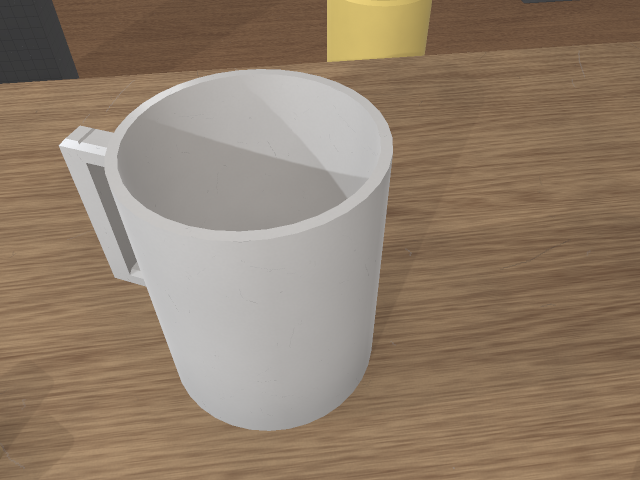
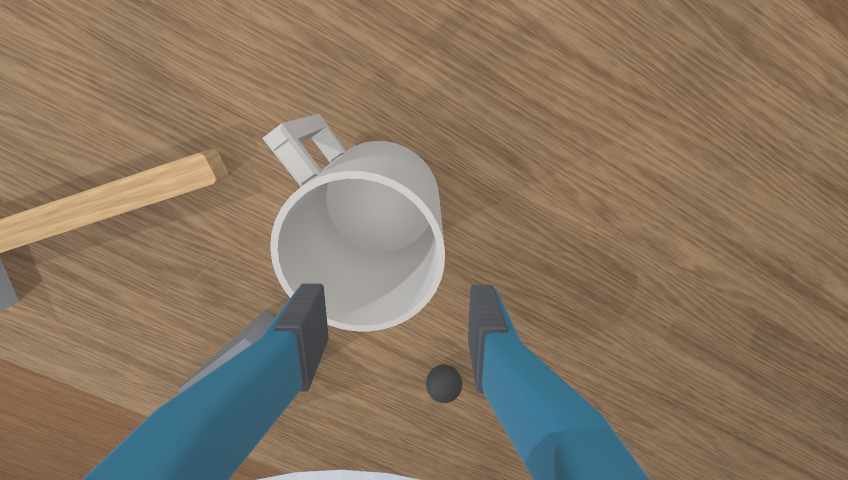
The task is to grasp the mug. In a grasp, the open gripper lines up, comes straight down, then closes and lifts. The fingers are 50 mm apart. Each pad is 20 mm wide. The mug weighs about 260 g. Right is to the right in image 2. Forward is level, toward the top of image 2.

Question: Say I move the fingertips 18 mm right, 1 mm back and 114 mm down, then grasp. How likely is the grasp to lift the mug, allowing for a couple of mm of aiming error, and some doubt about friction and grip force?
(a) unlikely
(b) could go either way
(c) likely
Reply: c

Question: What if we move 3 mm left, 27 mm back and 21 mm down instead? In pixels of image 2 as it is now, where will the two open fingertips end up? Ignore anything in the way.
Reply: (335, 341) and (453, 342)

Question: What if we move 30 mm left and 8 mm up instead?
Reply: (230, 325) and (381, 326)

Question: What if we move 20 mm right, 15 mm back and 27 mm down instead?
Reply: (391, 310) and (509, 311)

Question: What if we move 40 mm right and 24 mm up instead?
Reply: (442, 355) and (612, 356)
